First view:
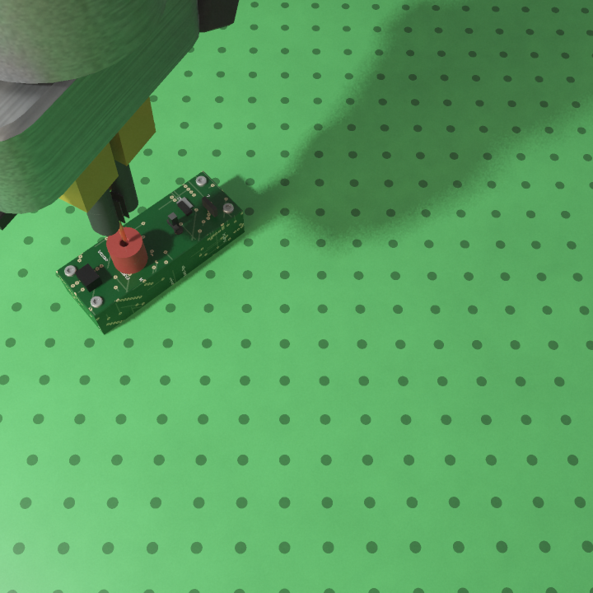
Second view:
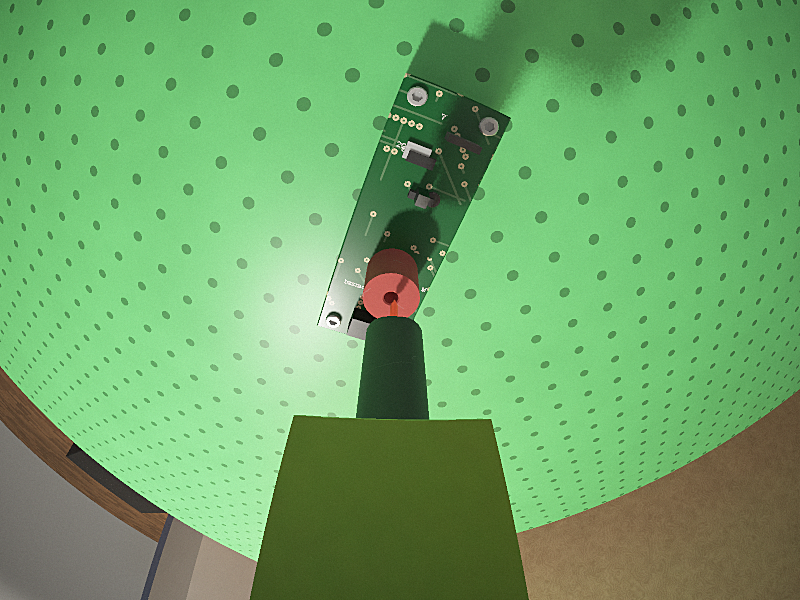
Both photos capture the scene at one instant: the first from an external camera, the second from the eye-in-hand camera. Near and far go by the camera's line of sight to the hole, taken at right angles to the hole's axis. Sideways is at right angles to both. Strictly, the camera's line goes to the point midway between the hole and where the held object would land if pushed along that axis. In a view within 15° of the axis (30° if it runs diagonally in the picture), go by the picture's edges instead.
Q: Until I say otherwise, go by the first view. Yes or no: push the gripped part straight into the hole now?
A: Yes. It's lined up and straight, so slide it straight in.
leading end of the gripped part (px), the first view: [125, 242]
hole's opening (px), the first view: [124, 242]
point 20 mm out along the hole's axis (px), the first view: [116, 220]
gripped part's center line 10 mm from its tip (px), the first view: [121, 231]
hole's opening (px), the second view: [391, 298]
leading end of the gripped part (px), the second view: [394, 300]
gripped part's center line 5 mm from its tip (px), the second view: [394, 309]
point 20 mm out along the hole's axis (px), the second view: [389, 340]
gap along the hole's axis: 1.0 mm
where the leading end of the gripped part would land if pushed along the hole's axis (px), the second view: [394, 298]
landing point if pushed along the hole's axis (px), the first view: [126, 243]
